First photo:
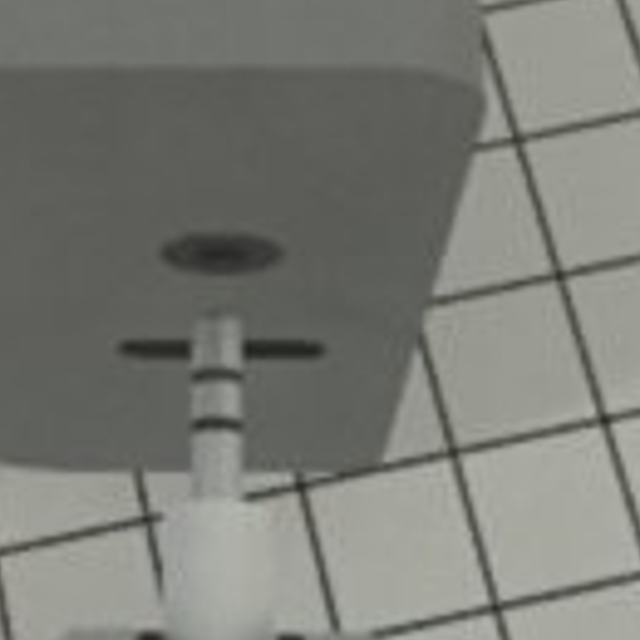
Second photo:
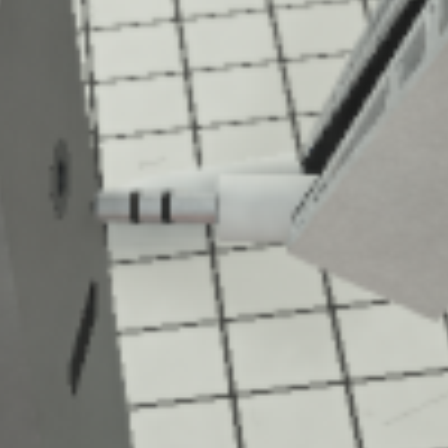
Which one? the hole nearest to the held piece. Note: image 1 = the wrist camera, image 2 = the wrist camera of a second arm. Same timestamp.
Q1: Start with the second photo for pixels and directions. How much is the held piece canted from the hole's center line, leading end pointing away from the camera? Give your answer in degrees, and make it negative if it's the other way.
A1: 0

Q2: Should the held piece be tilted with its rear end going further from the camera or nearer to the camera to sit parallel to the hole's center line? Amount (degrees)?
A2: 0°

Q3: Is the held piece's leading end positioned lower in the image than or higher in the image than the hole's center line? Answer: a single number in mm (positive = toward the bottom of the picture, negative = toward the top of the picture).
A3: 3.0

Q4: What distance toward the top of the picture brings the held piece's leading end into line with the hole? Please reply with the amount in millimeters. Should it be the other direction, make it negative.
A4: 3.0

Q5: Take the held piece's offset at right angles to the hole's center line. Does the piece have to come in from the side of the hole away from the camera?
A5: Yes

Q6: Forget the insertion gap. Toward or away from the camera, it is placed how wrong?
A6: Too far away from the camera
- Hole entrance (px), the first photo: [221, 254]
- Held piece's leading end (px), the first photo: [215, 316]
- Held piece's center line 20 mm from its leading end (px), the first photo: [217, 601]
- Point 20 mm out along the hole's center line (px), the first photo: [221, 538]
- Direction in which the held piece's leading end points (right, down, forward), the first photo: [0.00, -0.91, 0.41]
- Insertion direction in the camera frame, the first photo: [0.02, -0.91, 0.41]
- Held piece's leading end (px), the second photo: [94, 206]
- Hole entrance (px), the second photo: [60, 178]
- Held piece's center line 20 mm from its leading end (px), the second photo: [276, 208]
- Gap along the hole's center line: 3.5 mm
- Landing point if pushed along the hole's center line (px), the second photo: [63, 205]
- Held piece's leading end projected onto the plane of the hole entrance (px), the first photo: [215, 270]
